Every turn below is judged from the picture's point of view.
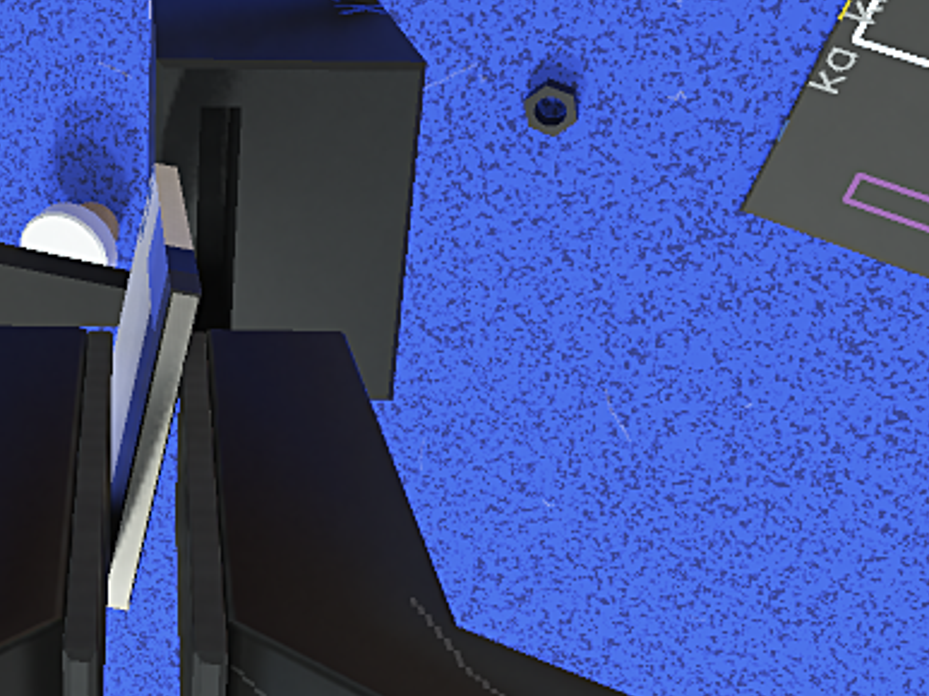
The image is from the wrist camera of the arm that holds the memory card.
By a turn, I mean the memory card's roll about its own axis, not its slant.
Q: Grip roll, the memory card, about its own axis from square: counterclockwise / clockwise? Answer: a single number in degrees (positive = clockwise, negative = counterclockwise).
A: +11

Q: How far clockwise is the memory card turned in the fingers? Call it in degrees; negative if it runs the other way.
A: +11
